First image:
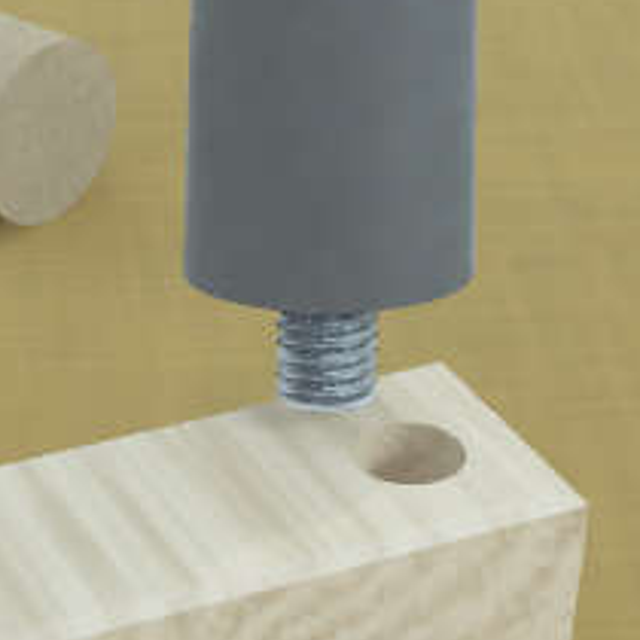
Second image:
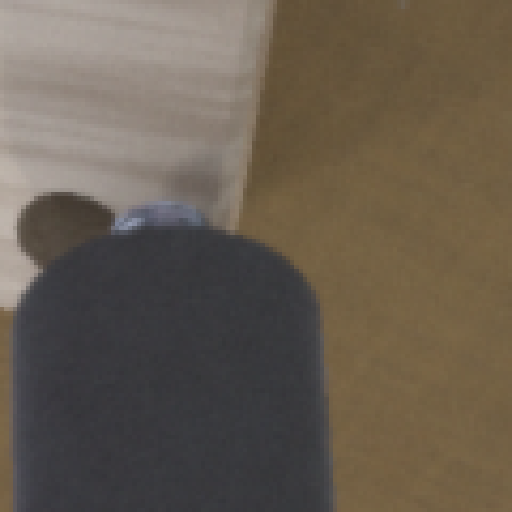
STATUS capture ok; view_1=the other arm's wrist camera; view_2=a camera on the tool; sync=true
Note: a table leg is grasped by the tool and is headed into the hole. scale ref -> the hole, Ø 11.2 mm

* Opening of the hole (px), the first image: (407, 452)
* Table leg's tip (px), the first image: (325, 397)
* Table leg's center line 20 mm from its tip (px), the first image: (329, 193)
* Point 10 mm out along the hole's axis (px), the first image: (415, 361)
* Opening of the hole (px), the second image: (71, 237)
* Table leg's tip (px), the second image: (161, 234)
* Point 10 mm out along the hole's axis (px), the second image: (49, 306)
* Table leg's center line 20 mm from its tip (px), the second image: (167, 399)
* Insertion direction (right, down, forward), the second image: [0.24, -0.73, 0.64]
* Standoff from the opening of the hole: 2.2 mm
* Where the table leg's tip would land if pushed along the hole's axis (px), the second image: (165, 219)
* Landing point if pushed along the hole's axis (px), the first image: (324, 416)
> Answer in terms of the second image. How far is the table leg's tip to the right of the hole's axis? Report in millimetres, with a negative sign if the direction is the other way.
8.1
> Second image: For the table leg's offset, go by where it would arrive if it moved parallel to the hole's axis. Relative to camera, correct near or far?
Far
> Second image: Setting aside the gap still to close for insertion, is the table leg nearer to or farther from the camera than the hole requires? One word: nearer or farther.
nearer
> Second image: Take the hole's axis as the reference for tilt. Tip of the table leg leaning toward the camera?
Yes
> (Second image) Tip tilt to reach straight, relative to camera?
2° away from the camera.
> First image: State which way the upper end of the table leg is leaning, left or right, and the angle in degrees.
Left, 3 degrees
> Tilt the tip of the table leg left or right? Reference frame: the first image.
Left
